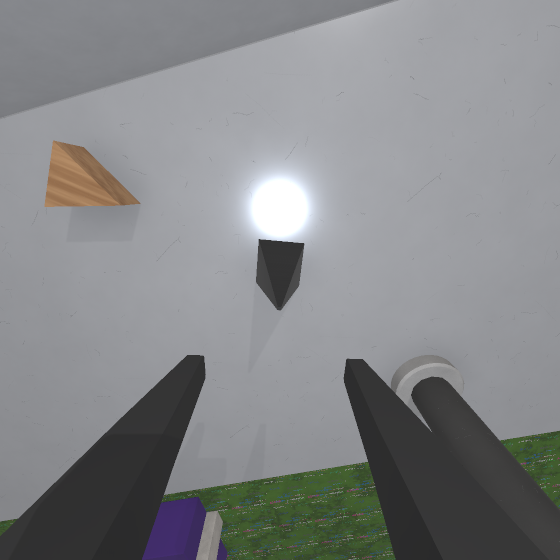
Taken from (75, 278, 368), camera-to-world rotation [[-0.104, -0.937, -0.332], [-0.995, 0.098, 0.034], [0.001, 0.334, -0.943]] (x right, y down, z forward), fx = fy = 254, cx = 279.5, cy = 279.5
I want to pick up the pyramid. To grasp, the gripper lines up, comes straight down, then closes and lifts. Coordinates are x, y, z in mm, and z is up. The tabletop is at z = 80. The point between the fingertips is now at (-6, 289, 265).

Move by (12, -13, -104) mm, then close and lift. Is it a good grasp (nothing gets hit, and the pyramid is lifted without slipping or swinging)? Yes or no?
Yes

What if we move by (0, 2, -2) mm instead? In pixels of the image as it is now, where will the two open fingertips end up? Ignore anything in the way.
(202, 363) and (339, 366)

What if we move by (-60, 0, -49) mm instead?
(239, 389) and (330, 391)

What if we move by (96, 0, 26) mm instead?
(106, 134) and (361, 142)

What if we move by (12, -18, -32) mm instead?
(246, 310) and (362, 313)

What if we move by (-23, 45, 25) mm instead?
(98, 454) and (256, 457)

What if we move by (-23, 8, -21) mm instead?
(209, 374) and (323, 377)

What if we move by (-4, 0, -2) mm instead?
(207, 370) and (344, 373)

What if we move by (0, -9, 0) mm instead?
(222, 364) and (362, 367)
